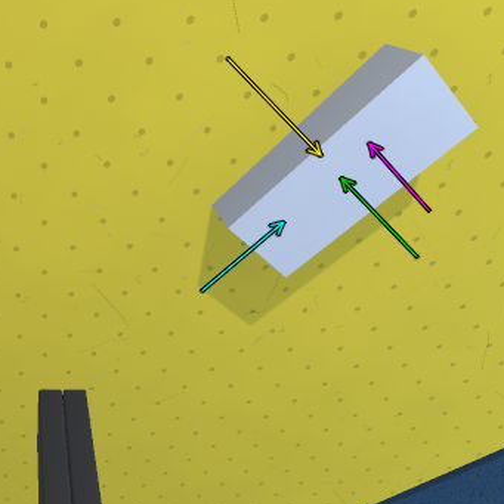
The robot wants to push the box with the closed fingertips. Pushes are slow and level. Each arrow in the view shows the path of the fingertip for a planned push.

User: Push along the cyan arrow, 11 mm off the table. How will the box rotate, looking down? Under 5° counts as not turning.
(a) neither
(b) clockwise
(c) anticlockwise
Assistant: a
